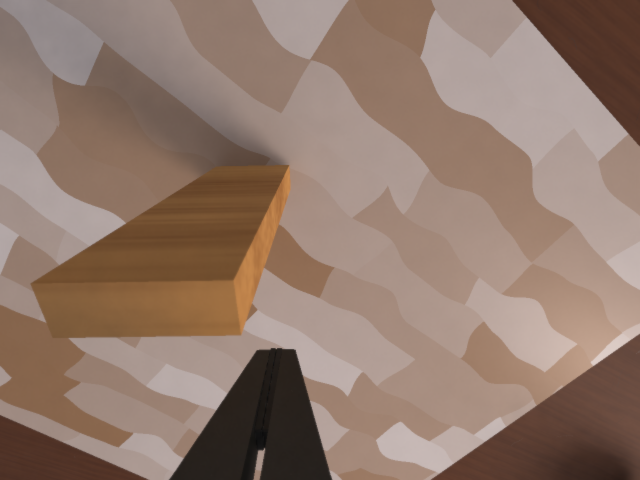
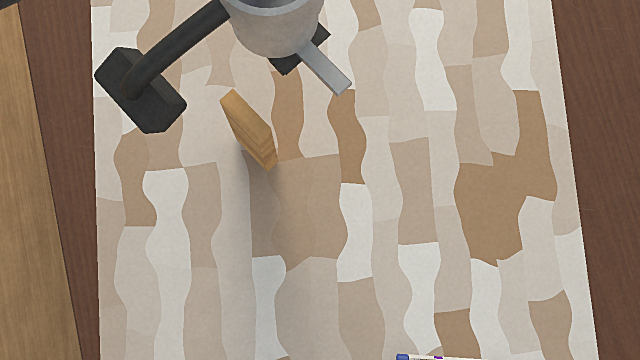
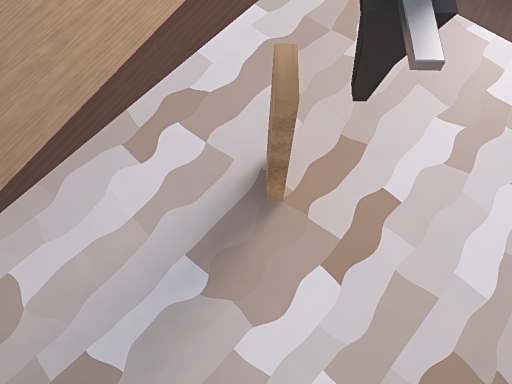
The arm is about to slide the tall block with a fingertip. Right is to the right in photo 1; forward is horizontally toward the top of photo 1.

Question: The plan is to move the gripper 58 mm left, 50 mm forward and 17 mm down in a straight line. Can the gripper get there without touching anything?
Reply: No.
